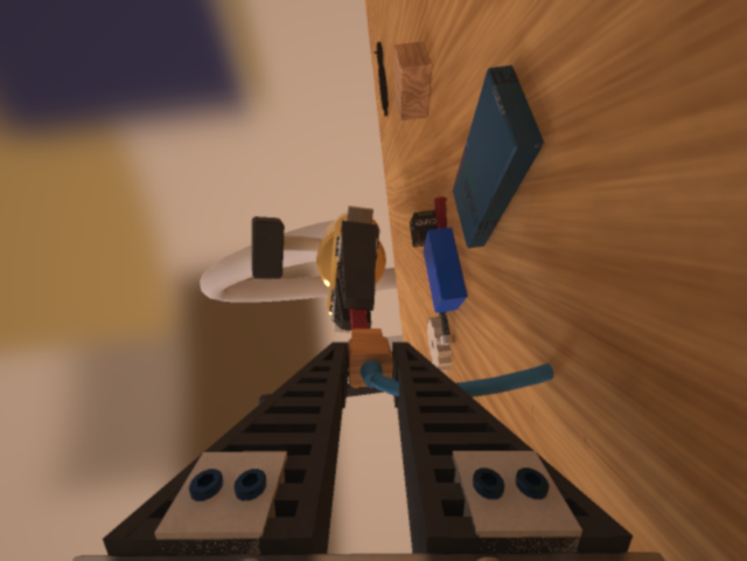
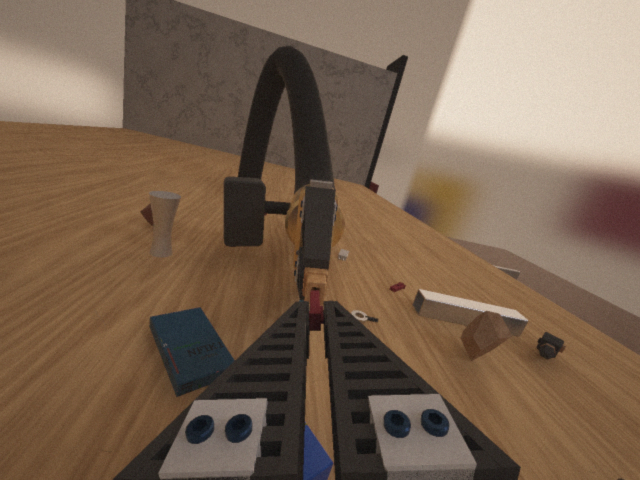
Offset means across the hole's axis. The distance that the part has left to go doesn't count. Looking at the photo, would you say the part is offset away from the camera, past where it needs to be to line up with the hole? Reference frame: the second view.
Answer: No

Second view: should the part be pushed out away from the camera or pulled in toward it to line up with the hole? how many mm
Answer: pushed out away from the camera, 2 mm

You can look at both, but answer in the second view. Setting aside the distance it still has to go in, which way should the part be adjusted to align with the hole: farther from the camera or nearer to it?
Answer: Farther

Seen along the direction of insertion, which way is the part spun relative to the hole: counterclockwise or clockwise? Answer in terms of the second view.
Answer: It's spun counterclockwise.

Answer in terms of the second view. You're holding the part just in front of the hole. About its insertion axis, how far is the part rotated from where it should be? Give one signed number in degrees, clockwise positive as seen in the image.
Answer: -7°

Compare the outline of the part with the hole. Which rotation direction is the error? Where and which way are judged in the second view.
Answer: Counterclockwise
